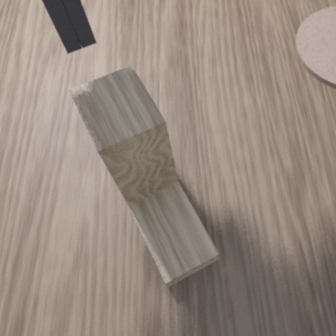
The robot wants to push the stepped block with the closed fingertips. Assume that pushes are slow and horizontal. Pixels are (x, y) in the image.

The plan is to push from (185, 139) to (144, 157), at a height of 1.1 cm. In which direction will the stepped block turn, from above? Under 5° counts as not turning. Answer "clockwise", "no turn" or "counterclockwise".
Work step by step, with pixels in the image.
In the image, it goes mostly left.
The center of mass is at (139, 161). Projected to the push's height, it's at (145, 177).
The push's line passes above the center of mass.
Pushing left, above the center of mass, turns it counterclockwise.
Answer: counterclockwise
